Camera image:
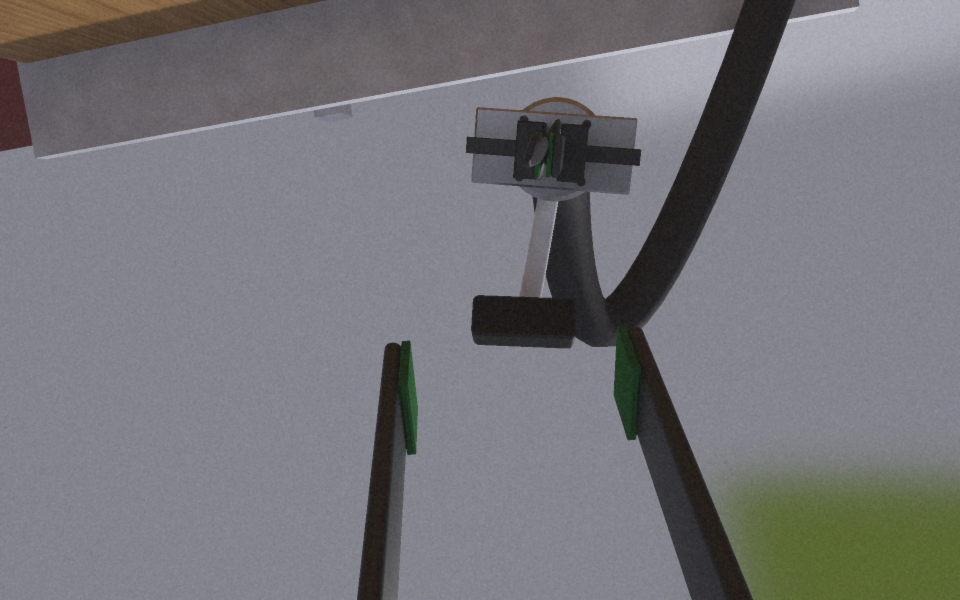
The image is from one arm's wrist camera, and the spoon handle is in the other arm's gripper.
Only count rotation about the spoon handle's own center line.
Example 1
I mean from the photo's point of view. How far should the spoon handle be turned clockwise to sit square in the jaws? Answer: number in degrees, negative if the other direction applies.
-15

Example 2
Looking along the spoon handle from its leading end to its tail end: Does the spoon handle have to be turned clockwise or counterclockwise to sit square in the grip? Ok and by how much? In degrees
15 deg counterclockwise
